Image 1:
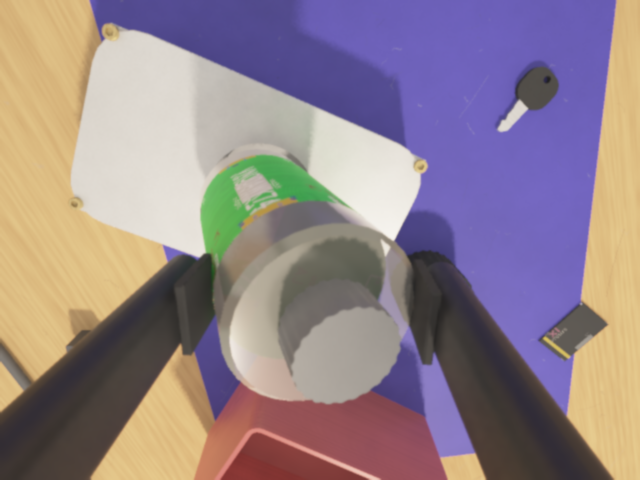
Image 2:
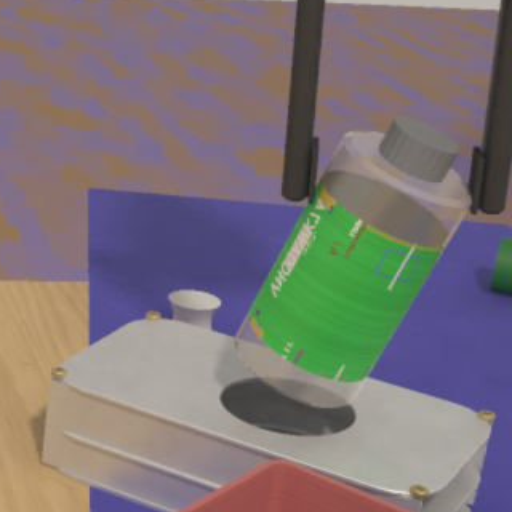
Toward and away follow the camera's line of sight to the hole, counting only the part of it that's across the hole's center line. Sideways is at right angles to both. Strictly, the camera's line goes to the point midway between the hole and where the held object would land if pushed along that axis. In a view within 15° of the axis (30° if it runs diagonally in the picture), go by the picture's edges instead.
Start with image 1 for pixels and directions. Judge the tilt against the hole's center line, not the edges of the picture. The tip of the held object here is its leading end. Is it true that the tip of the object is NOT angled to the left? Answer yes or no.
no
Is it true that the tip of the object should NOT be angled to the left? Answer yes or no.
yes
